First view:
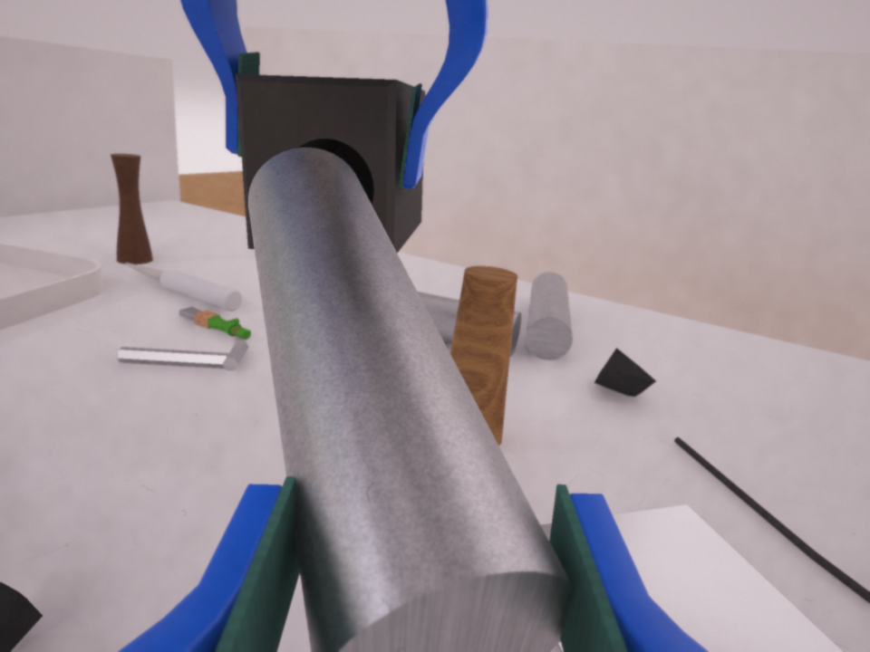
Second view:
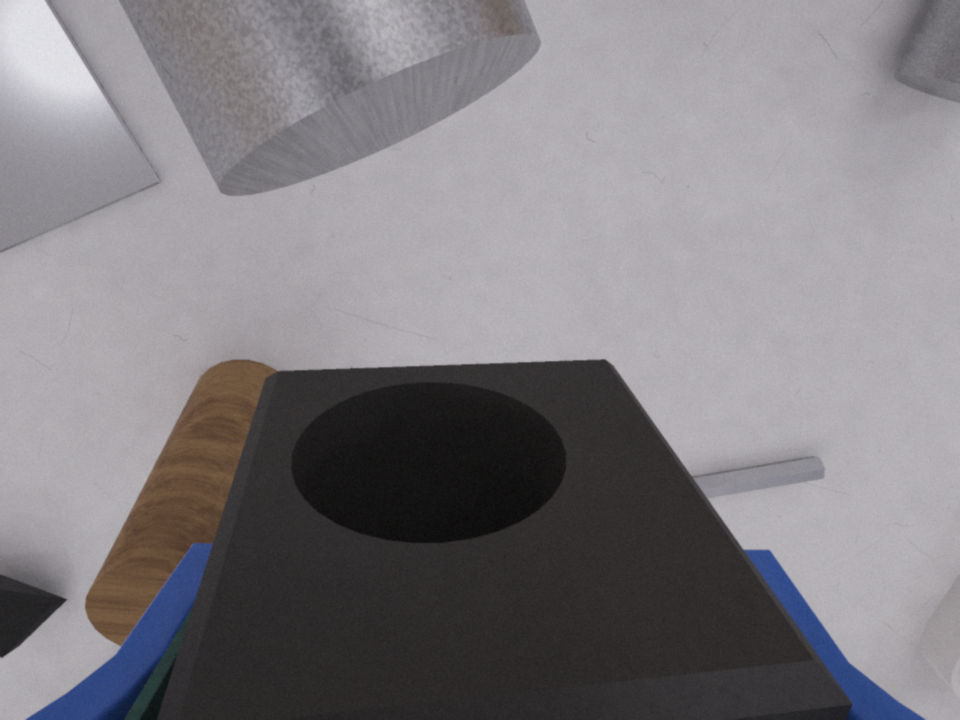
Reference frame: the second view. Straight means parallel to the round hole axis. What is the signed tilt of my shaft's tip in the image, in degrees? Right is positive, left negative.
25°
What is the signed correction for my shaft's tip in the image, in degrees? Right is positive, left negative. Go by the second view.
-25°
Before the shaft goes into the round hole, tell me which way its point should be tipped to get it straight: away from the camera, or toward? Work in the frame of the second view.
Away
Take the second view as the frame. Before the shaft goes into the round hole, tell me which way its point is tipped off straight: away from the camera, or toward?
Toward
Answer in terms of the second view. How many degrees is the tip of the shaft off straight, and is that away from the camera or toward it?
16°, toward the camera
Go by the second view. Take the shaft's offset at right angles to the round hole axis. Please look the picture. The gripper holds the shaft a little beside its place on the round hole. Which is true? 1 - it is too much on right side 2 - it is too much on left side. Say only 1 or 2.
2
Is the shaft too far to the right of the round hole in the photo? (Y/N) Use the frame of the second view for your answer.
N
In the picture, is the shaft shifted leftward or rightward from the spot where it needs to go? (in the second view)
It's shifted leftward.
